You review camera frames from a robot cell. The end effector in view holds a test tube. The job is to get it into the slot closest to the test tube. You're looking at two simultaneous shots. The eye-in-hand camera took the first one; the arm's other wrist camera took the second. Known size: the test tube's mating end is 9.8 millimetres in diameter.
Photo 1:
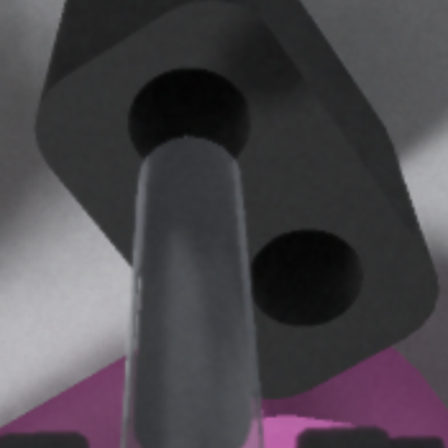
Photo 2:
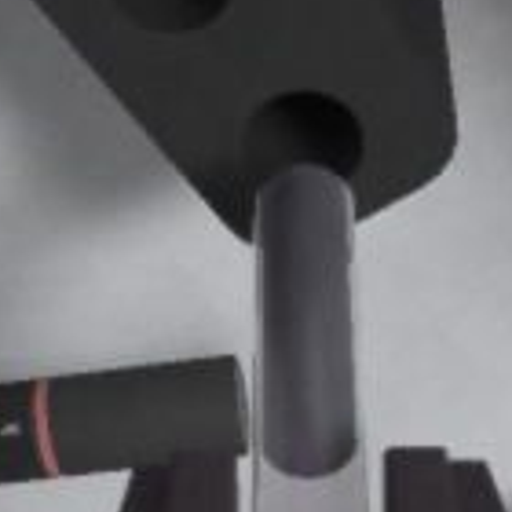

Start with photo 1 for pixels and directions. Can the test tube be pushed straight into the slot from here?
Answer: Yes. It's lined up and straight, so guide it straight in.
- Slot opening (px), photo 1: (189, 123)
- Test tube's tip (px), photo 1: (189, 178)
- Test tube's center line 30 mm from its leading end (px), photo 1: (191, 374)
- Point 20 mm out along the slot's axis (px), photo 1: (190, 222)
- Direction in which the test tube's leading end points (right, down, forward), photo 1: [-0.03, -0.40, 0.91]
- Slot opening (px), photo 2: (303, 144)
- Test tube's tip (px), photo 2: (304, 202)
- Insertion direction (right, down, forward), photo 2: [-0.01, -0.73, 0.68]
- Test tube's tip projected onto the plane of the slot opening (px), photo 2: (303, 141)
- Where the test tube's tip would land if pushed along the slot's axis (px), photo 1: (189, 127)
